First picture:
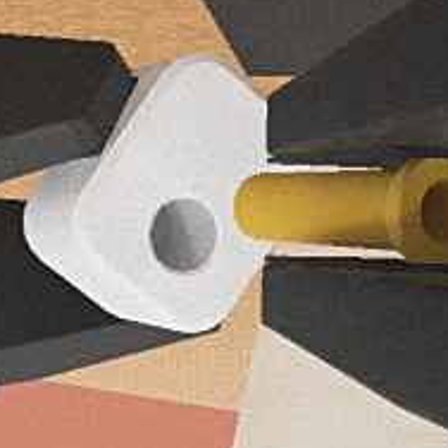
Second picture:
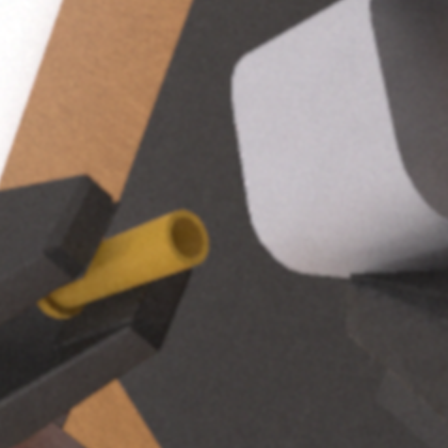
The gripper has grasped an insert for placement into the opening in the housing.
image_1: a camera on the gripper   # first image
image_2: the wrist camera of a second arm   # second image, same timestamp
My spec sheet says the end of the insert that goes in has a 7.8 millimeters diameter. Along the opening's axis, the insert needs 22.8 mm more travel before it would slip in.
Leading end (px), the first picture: (262, 206)
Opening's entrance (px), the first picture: (185, 234)
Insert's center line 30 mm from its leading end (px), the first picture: (440, 211)
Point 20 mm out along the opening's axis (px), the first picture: (262, 238)
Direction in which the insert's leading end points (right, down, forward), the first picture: [-0.31, -0.05, 0.95]
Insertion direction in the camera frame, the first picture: [-0.29, -0.04, 0.96]
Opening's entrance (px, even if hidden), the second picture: (296, 156)
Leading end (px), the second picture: (187, 237)
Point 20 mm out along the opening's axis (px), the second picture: (186, 205)
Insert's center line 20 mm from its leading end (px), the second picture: (99, 270)
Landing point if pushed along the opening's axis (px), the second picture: (312, 185)
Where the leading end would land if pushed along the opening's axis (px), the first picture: (174, 207)

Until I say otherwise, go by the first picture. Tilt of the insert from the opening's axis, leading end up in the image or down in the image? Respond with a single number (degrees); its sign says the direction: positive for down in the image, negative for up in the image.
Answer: -1

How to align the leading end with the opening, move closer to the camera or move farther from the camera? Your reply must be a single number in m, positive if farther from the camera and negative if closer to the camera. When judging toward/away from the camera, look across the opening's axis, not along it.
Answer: 0.0017

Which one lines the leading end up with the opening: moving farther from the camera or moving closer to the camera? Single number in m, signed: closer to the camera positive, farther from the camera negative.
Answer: -0.0017
